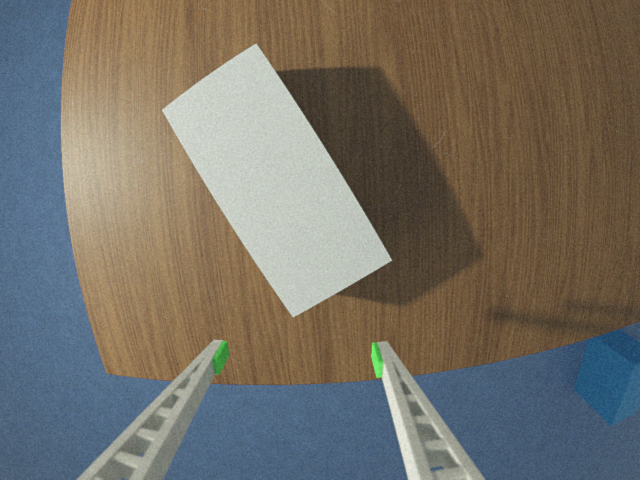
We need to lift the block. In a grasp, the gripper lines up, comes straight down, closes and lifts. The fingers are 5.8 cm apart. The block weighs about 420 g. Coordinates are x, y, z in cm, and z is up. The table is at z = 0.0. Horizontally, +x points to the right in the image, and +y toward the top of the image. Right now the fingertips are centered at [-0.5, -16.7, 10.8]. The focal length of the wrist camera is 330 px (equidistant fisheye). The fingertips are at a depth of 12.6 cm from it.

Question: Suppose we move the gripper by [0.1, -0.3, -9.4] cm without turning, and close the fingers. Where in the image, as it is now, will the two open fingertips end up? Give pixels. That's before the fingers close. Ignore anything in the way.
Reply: [267, 282] and [353, 282]

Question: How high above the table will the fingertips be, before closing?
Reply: 1.4 cm

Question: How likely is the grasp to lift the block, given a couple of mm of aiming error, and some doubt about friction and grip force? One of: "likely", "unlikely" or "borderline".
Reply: unlikely

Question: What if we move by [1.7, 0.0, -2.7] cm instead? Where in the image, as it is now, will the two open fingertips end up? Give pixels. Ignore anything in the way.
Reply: [277, 321] and [398, 320]

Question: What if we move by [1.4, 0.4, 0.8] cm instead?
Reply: [257, 350] and [410, 349]

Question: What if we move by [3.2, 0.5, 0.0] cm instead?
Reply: [306, 340] and [448, 335]

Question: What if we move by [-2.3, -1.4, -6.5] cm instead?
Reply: [222, 313] and [317, 315]

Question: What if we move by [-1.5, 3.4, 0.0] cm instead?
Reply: [183, 267] and [334, 268]

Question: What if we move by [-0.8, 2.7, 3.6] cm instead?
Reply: [163, 323] and [366, 329]

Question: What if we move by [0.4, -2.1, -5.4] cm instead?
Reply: [263, 334] and [364, 334]

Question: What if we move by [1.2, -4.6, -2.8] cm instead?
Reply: [272, 395] and [380, 394]
